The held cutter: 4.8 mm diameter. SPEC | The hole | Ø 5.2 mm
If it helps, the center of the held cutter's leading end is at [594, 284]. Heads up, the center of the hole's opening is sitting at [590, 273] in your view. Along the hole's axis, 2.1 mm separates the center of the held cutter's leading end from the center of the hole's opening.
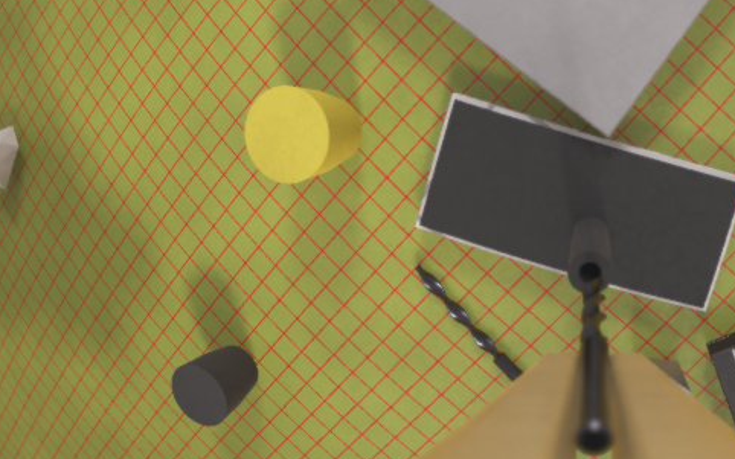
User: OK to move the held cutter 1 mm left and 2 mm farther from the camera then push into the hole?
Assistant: Not yet. That move goes the wrong way. Move the held cutter 1 mm left and 2 mm closer to the camera. Then slide it straight in.
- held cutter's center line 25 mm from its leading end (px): [594, 322]
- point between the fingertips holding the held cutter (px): [594, 360]
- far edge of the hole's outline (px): [589, 284]
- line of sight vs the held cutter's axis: 16°
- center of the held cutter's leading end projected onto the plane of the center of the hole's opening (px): [594, 282]
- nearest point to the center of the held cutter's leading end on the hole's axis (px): [590, 275]
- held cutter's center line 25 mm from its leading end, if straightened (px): [594, 322]
